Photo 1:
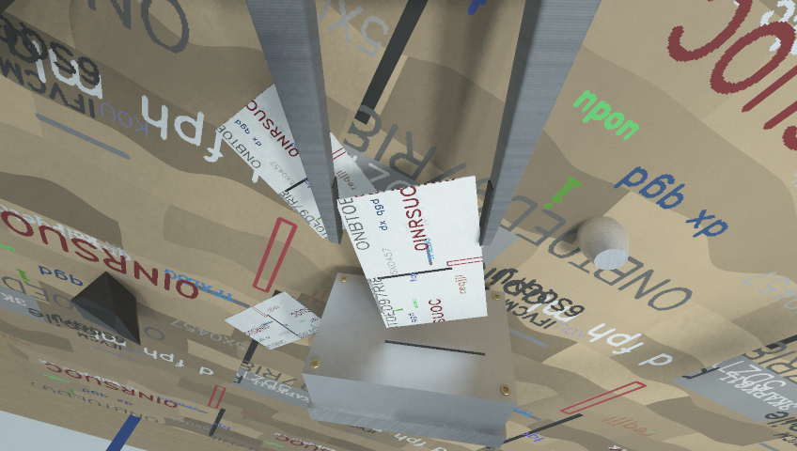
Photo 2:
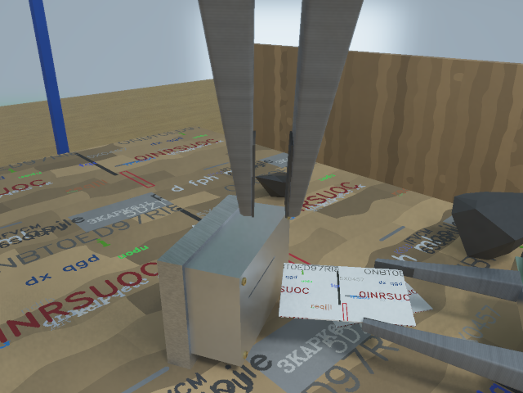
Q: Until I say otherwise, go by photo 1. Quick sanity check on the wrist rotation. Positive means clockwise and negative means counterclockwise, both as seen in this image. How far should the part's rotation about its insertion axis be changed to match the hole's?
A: 7°
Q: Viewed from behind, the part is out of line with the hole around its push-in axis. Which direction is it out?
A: Counterclockwise
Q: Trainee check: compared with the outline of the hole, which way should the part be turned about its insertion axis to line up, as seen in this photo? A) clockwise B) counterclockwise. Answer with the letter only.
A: A
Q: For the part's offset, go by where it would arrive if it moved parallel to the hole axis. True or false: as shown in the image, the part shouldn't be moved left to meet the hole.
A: True
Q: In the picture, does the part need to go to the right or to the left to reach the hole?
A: It needs to go to the right.
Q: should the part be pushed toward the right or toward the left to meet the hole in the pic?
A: toward the right
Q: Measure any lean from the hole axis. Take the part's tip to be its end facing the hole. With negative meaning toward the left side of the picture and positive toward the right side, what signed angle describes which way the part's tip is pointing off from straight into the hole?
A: +13°
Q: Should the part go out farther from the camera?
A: No
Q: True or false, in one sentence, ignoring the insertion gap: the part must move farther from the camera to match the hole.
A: False, it must not move farther from the camera.
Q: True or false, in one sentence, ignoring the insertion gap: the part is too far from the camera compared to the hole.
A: True, it is too far from the camera.
